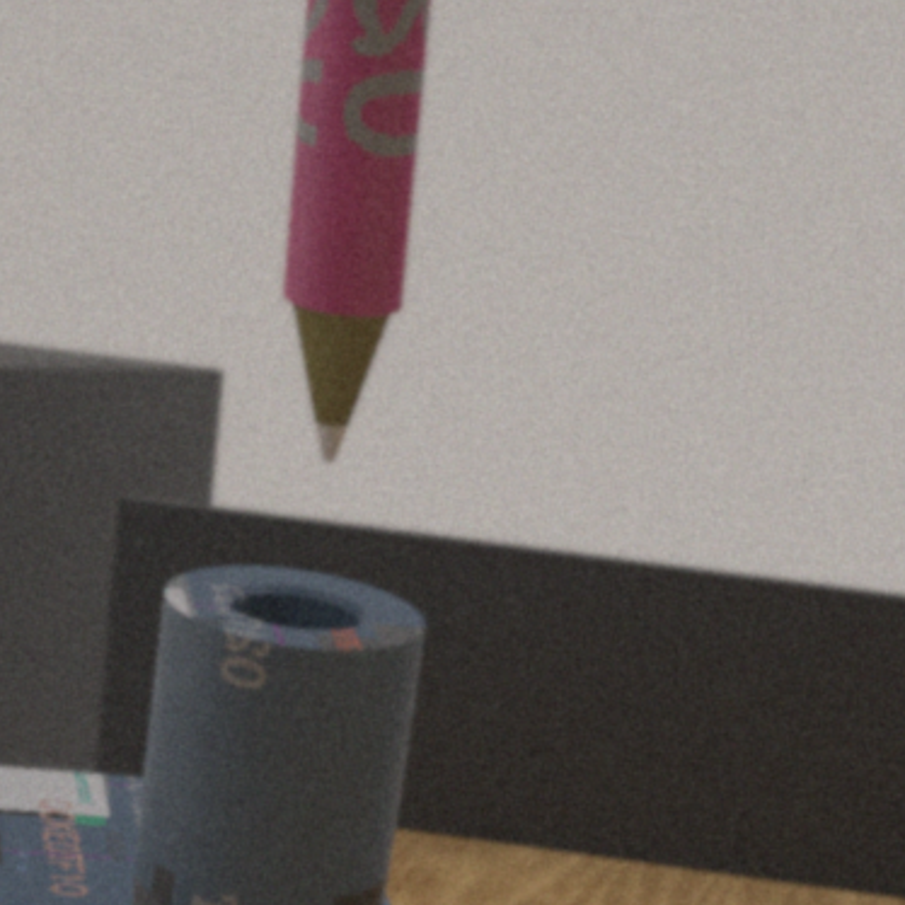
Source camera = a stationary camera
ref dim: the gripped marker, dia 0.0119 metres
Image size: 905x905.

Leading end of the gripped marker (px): [328, 461]
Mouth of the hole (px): [296, 606]
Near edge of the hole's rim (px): [293, 626]
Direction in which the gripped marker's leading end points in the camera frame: [-0.13, 0.92, 0.38]
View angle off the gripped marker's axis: 74°
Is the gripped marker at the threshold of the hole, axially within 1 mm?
No
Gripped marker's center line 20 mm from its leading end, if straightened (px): [354, 266]
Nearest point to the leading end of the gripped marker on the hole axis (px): [315, 461]
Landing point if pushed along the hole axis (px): [309, 606]
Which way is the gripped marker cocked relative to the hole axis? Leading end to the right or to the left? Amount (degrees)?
2° right
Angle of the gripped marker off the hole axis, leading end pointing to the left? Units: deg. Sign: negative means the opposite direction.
-2
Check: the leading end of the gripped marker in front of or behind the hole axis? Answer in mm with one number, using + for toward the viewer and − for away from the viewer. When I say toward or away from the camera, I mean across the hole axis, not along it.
-1
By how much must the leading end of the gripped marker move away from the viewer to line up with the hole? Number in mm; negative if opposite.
-1
